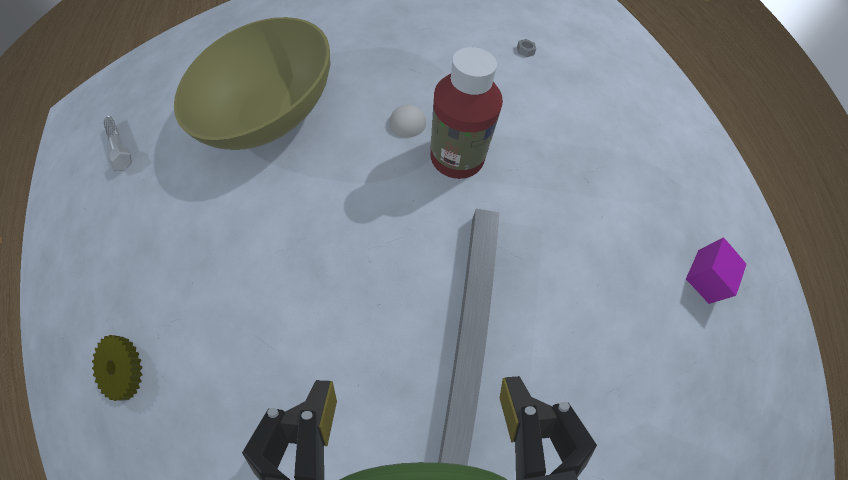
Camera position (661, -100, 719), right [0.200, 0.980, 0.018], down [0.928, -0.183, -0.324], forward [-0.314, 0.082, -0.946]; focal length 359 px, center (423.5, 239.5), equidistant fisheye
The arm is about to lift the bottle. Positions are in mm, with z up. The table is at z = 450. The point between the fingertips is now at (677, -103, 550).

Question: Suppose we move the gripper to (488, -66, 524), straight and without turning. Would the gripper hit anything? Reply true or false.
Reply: true

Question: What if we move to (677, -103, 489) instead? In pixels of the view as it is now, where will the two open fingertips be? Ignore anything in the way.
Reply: (356, 383) and (479, 380)

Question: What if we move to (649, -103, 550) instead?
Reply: (325, 334) and (488, 331)
